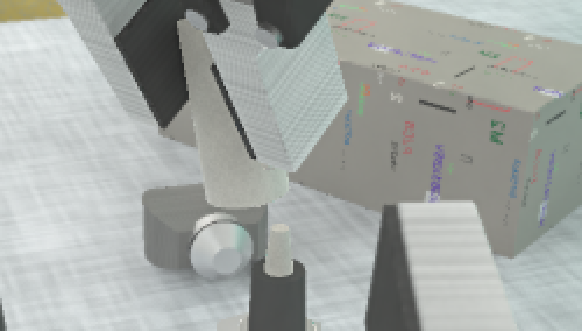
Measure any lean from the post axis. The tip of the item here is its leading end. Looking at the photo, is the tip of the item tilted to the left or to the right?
To the right.

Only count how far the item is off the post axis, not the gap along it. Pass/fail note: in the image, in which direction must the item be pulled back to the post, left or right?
Right

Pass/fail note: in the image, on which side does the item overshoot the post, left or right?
Left

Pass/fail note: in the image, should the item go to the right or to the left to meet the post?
To the right

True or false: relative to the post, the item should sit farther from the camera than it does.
True

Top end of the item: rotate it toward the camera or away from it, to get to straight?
Toward

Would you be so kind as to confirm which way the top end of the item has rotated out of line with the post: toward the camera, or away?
Away
